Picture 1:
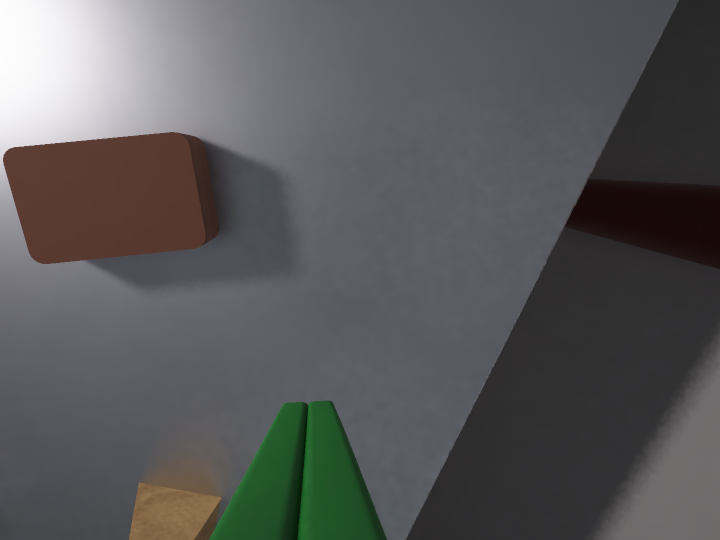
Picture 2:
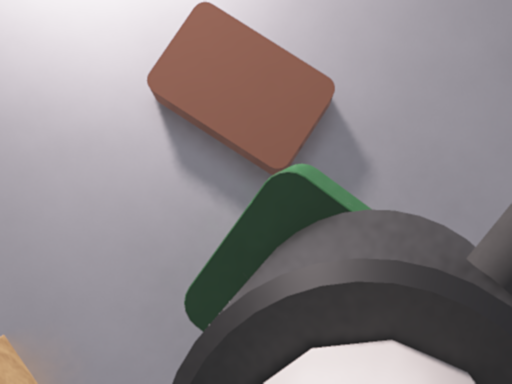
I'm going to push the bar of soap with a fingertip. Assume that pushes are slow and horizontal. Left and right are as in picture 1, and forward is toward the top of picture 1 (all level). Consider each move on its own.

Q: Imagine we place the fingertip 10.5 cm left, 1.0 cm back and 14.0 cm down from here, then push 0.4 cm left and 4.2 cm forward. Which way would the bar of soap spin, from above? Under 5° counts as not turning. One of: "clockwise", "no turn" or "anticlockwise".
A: no turn

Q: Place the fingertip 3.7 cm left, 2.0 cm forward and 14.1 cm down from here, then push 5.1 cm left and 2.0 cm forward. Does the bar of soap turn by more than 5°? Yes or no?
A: No

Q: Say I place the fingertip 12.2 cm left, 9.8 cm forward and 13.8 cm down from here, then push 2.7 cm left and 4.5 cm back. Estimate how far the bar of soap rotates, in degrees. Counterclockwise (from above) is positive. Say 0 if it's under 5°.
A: 31

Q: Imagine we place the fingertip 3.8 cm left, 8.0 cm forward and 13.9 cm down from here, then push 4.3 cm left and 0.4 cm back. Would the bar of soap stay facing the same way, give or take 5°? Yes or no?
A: No

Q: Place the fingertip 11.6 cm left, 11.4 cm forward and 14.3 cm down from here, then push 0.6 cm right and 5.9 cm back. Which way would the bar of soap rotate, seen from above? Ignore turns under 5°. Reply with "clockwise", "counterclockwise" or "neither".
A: neither

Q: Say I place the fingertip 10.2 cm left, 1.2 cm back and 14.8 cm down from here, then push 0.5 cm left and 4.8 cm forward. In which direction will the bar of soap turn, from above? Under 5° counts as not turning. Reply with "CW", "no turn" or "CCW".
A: no turn

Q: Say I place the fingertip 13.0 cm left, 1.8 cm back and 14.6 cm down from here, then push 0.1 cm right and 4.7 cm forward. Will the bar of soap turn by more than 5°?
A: Yes

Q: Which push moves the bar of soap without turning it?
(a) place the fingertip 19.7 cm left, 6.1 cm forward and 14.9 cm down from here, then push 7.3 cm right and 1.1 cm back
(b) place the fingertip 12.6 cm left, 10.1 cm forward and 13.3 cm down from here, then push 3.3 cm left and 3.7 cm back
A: (a)

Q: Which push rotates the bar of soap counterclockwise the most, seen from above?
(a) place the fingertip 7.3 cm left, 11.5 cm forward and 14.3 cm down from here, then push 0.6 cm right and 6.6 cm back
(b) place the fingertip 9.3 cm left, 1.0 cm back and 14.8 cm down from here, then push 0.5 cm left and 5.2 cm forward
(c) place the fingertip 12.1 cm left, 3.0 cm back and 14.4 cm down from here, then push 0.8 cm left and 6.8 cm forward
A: (b)
